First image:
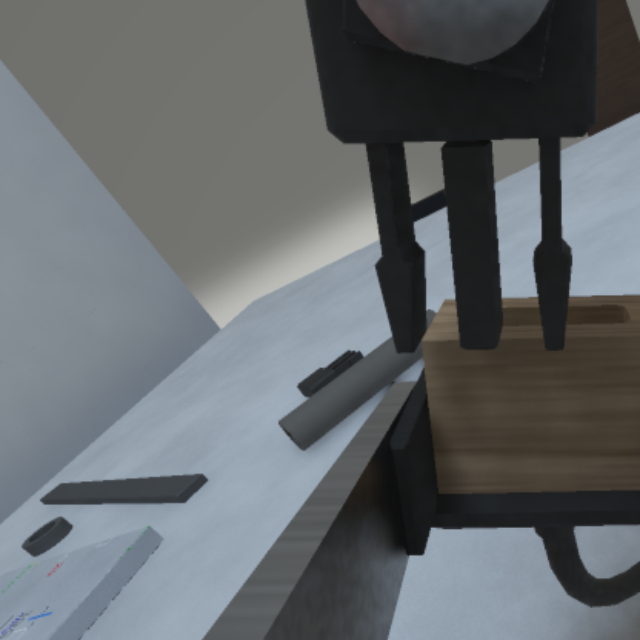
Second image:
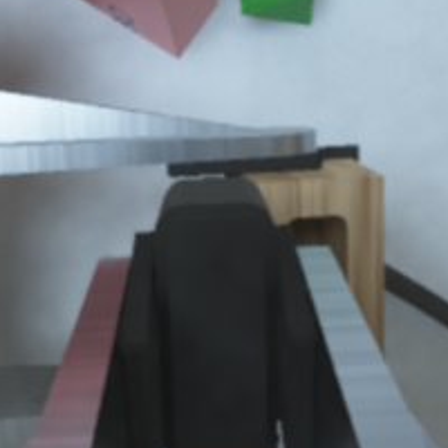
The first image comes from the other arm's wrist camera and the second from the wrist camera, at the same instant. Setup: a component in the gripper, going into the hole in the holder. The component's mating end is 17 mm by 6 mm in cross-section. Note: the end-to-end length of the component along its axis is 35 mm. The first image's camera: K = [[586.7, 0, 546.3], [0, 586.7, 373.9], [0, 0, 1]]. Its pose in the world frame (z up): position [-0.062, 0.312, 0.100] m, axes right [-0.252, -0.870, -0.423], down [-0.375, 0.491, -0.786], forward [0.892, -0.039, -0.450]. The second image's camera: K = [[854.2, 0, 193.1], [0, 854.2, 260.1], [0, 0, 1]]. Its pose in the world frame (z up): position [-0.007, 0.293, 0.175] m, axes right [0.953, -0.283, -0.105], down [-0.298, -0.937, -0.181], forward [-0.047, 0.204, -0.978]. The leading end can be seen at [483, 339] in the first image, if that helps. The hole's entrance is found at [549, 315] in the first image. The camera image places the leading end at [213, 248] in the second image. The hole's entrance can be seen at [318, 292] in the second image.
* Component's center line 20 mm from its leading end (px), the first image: [464, 109]
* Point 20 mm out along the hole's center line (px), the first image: [545, 126]
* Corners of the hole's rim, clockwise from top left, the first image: [474, 308], [624, 304], [632, 322], [466, 327]
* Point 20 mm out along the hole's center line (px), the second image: [353, 347]
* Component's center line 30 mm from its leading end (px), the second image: [217, 326]
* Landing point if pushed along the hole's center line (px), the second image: [212, 245]
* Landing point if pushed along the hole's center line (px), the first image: [484, 354]
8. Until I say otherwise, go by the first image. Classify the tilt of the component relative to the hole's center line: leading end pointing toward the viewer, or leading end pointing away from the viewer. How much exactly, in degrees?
Away, 2°
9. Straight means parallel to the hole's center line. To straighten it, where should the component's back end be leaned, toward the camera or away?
It should be leaned away from the camera.
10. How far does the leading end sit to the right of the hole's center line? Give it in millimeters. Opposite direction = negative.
-7
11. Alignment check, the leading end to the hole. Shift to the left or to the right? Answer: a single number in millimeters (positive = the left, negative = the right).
-7
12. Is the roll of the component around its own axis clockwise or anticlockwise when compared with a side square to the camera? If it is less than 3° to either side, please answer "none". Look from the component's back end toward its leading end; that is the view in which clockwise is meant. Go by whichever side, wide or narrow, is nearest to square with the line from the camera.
Clockwise
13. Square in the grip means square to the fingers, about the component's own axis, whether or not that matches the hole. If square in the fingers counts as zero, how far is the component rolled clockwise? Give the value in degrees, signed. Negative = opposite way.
1
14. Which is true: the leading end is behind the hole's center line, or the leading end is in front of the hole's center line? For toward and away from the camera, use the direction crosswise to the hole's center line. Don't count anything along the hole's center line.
In front
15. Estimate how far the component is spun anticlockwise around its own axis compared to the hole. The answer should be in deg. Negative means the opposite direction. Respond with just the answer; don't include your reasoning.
-1
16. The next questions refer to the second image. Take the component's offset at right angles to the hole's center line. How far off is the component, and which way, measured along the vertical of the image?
6 mm toward the top
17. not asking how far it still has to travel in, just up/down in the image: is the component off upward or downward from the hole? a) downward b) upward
b
